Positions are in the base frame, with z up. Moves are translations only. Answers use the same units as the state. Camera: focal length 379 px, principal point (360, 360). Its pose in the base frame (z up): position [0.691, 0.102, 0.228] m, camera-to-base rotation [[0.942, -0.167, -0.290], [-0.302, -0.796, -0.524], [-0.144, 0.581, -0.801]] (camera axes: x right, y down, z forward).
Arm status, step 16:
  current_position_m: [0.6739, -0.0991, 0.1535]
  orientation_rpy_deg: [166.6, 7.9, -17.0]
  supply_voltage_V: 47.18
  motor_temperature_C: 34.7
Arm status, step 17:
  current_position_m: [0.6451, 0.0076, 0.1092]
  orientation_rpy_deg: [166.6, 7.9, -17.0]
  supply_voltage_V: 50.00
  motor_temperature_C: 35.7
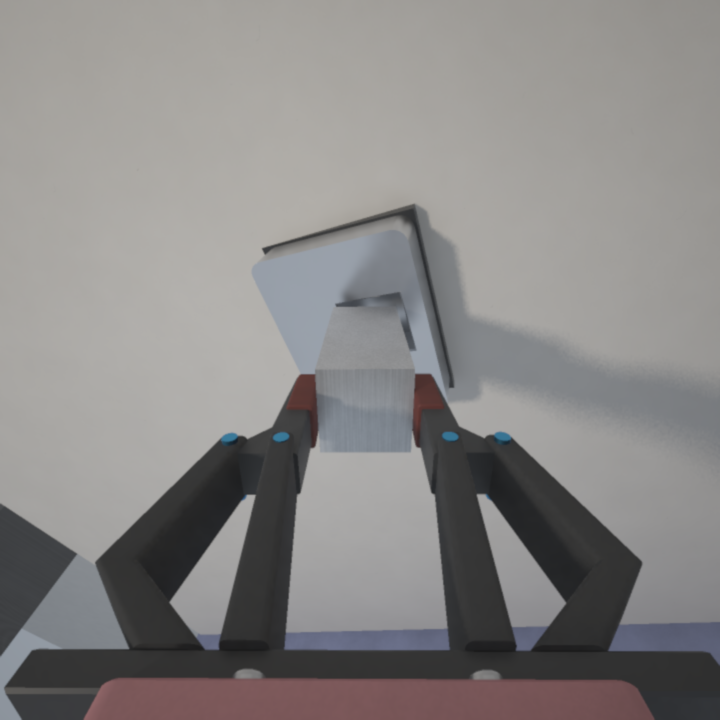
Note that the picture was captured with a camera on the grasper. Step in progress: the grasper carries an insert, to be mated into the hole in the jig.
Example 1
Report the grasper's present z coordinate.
0.1092
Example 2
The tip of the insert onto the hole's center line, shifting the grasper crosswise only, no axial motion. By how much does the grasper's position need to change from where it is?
[0.0054, -0.0002, 0.0005]
